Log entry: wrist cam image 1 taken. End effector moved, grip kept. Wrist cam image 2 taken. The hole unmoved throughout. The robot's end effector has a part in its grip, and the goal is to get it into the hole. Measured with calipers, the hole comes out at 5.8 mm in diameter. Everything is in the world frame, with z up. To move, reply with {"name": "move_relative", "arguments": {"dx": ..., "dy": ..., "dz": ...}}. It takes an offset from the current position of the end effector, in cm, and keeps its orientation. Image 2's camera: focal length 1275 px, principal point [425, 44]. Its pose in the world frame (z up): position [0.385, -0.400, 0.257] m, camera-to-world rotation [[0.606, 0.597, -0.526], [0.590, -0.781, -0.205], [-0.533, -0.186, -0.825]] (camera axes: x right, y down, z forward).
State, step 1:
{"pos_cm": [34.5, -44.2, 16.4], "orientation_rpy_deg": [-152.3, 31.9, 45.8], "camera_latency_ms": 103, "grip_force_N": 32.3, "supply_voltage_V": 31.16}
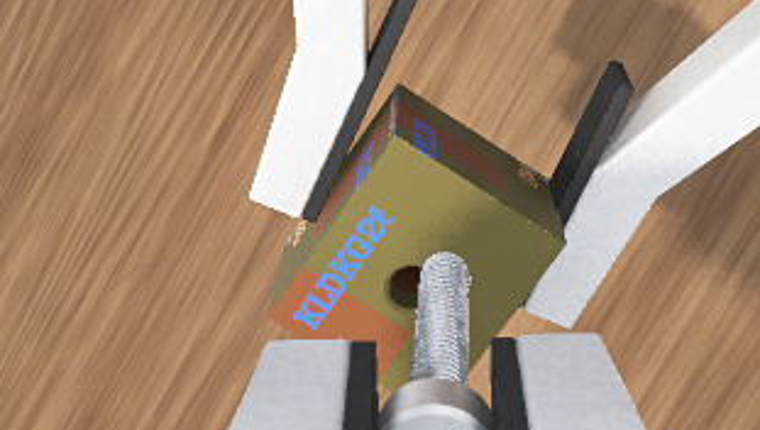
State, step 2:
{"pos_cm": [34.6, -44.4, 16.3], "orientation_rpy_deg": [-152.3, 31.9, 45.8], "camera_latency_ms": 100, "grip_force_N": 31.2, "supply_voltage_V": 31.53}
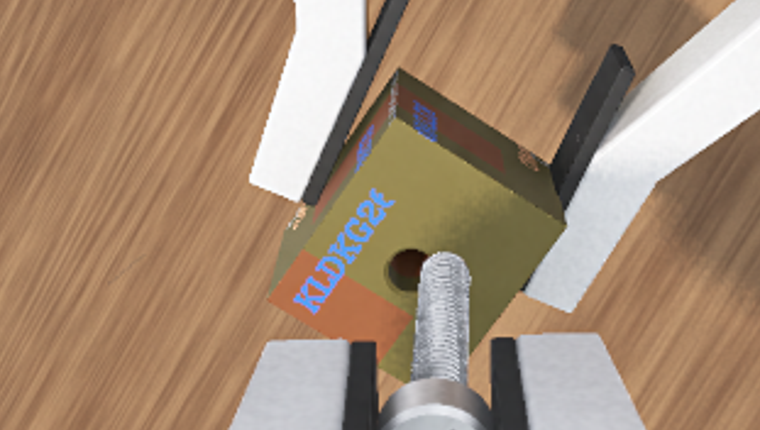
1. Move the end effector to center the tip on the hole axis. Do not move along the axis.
{"name": "move_relative", "arguments": {"dx": 0.3, "dy": -1.2, "dz": -0.3}}
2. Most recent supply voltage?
31.53 V
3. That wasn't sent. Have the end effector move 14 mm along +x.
{"name": "move_relative", "arguments": {"dx": 1.4, "dy": 0.0, "dz": 0.0}}
